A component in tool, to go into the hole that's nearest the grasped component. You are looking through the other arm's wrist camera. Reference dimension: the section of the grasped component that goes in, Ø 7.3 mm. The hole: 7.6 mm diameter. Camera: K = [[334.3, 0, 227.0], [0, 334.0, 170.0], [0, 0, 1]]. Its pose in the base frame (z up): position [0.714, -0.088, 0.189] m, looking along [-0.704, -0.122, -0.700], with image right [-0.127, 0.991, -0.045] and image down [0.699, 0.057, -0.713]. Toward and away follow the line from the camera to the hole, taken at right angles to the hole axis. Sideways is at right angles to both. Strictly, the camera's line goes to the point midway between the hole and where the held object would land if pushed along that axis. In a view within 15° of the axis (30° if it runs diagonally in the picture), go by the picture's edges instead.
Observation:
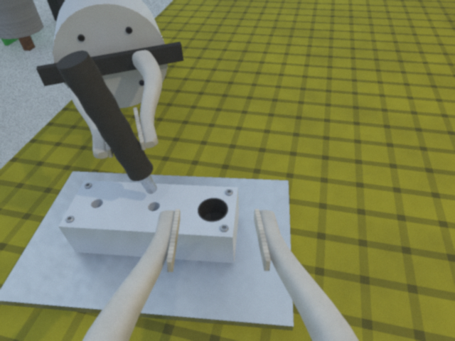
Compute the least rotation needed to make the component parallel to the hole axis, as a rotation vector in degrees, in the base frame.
[-9, -4, 0]

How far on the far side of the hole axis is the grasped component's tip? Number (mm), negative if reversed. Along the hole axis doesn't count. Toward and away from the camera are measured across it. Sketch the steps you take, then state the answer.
Bottom at (152, 189), hole at (153, 206)
Gap along the axis ≈ 10.5 mm
Pushed straight in, it lands at (155, 200)
Its miss has a component of 5.4 px away from the camera
Scale that way ≈ 1.14 px/mm
Offset = 5.4 / 1.14 = 4.7 mm
So: 4.7

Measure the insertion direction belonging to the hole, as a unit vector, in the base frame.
[0.00, 0.00, -1.00]

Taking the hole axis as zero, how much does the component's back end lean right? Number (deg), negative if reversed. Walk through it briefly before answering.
Bottom at (152, 189)
50 mm back along its center line: (116, 131)
If it were straight, that would be at (132, 126)
The difference has a component of 17.5 px left
At about 1.96 px/mm, that's 17.5 / 1.96 = 8.9 mm
Its back end leans asin(8.9 / 50) = 10° that way, so its bottom points right
So: -10

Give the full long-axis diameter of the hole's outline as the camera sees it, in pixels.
12 px

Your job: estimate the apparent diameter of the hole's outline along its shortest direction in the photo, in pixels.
9 px

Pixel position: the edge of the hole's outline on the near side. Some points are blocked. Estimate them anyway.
(155, 210)

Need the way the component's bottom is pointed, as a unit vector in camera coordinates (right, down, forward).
[0.21, 0.66, 0.72]

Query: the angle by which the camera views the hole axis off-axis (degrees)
42°
